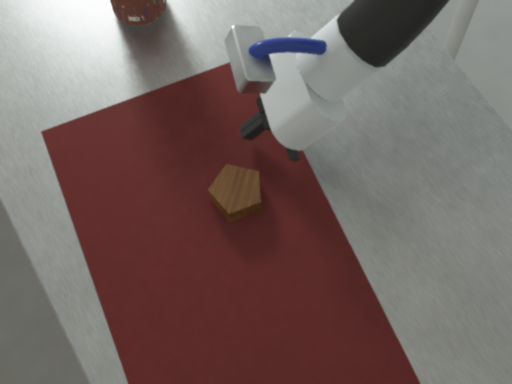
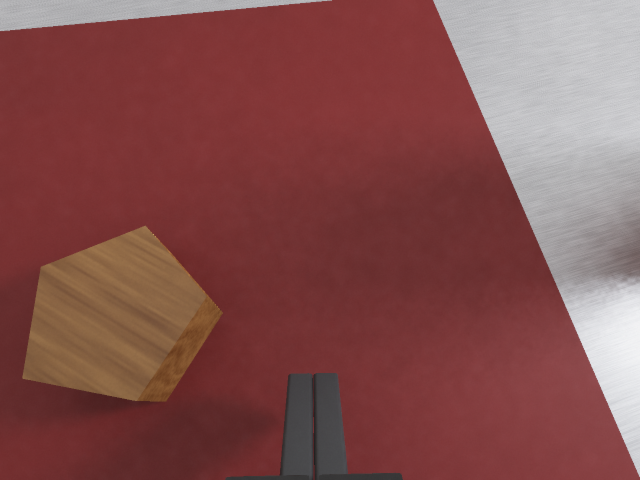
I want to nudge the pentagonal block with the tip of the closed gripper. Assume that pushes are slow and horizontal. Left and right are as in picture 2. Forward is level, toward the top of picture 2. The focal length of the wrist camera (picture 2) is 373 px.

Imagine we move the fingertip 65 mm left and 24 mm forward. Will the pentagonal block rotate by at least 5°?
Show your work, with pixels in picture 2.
The push goes from (313, 390) to (124, 315).
In picture 2, it goes mostly left.
The center of mass is at (128, 316). Projected to the push's height, it's at (124, 315).
The push's line passes through the center of mass.
Pushing left, through the center of mass, slides it with almost no turn.
Answer: No

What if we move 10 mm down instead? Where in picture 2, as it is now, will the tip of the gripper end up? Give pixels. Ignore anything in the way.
(313, 391)

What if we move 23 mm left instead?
(241, 390)

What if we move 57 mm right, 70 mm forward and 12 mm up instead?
(468, 182)
